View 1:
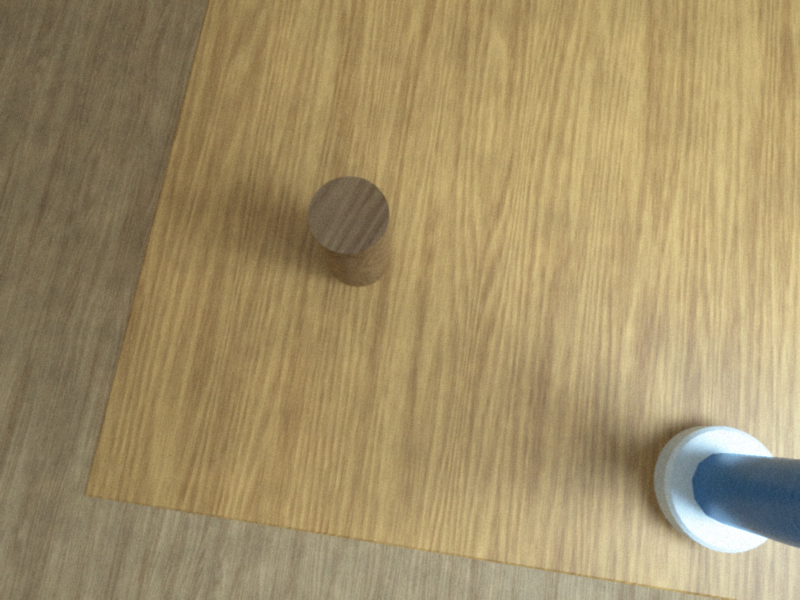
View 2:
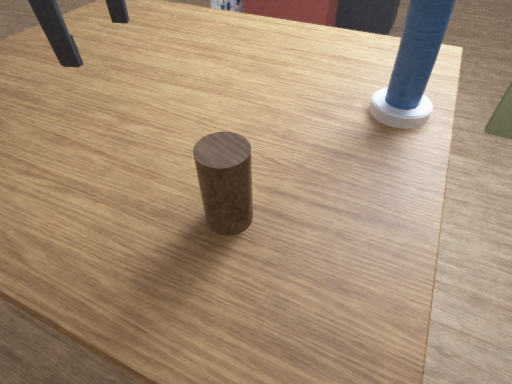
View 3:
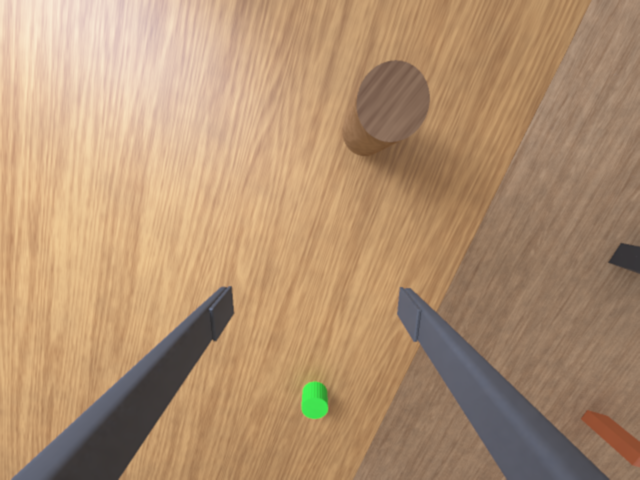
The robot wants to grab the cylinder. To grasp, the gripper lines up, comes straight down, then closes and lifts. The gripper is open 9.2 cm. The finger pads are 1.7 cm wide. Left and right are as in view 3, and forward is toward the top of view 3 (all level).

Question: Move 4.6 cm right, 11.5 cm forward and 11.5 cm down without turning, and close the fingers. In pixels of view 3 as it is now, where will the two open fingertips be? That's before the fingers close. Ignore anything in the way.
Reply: [316, 124] and [416, 125]

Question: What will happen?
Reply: It's held firmly, and lifts cleanly.

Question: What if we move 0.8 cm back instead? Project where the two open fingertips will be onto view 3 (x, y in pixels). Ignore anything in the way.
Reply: [234, 313] and [396, 314]

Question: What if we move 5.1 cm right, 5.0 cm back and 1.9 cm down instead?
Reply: [323, 352] and [456, 352]

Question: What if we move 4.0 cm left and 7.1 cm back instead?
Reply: [178, 403] and [325, 403]

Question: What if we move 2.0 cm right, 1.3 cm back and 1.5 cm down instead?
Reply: [275, 307] and [419, 307]

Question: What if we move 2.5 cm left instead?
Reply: [187, 299] and [352, 300]

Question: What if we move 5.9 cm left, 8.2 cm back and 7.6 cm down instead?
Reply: [206, 340] and [303, 340]

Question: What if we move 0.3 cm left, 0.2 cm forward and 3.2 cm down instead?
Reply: [245, 274] and [378, 275]

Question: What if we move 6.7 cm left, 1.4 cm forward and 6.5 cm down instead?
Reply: [176, 245] and [291, 246]
